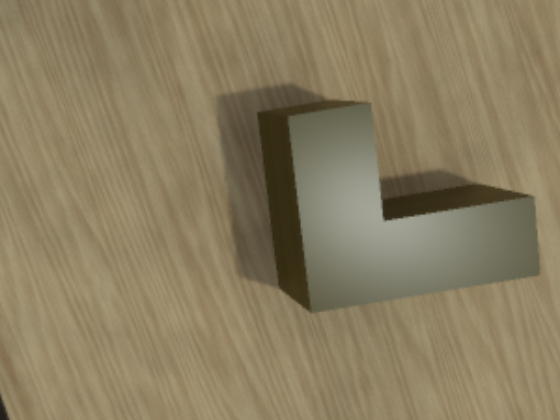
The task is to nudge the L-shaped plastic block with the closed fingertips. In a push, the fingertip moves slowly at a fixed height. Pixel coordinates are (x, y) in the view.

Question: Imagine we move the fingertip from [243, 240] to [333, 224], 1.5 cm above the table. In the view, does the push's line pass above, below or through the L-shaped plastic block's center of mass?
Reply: Through it

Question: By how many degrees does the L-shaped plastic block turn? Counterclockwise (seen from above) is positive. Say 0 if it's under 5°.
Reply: 0
